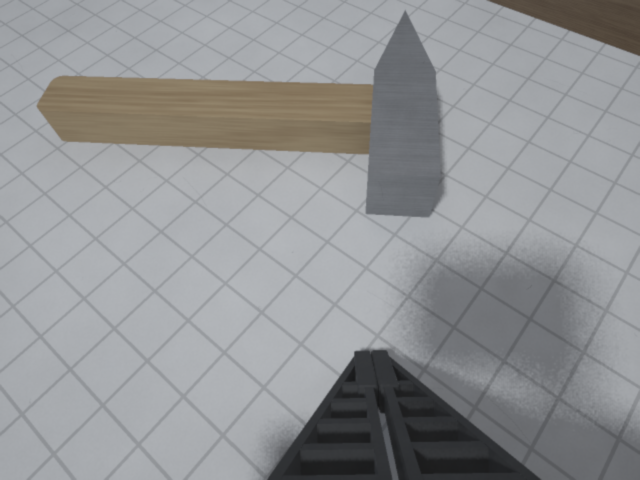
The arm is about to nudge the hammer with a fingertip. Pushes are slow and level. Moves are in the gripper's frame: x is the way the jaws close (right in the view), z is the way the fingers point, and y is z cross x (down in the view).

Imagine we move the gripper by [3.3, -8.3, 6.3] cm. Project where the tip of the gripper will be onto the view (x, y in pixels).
[428, 134]

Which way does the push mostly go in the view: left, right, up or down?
up

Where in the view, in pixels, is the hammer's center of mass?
[383, 120]

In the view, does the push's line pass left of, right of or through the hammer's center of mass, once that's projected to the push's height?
Right of it

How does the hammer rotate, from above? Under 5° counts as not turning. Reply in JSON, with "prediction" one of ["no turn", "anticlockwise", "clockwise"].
{"prediction": "anticlockwise"}
